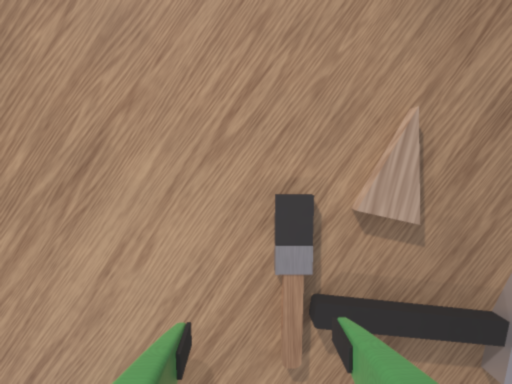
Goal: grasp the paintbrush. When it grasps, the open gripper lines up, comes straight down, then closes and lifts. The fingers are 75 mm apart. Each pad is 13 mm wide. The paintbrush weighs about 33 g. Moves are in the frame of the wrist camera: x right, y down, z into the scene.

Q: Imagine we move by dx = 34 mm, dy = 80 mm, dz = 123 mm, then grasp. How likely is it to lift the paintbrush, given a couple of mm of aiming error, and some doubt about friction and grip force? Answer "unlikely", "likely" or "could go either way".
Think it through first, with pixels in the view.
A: Open fingertips: (256, 357) and (335, 354)
Their height above the table: 7 mm
Way in: clear.
The fingers overlap it by 5 mm from their tips.
Width at the pads: 17 mm
Once gripped, the pads press on it head-on.
Weight: about 33 g
Center of mass: (292, 271), 82 mm horizontally from the middle of where it's gripped
The pads can hold that.
Answer: likely
